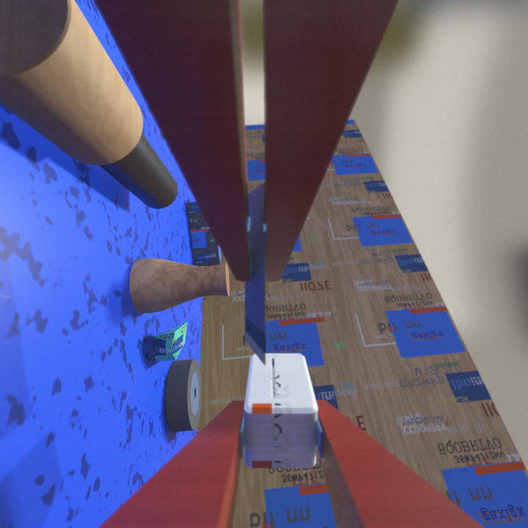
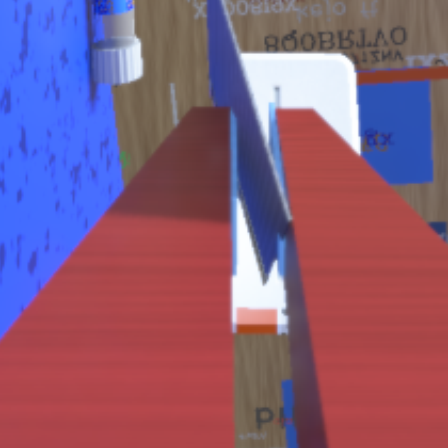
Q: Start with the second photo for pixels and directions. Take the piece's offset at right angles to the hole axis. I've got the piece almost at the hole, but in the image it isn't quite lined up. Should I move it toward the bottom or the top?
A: top

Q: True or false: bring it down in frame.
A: False

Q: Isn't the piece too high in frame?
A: No

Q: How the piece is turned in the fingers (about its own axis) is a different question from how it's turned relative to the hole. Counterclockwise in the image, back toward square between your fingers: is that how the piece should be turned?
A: No

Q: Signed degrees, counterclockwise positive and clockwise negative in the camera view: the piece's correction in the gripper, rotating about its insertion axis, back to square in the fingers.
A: -18°

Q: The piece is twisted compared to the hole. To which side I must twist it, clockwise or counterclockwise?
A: Clockwise

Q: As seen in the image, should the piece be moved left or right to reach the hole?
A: Right

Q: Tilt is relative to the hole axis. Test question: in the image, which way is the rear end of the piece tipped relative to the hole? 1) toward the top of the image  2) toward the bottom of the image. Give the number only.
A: 1
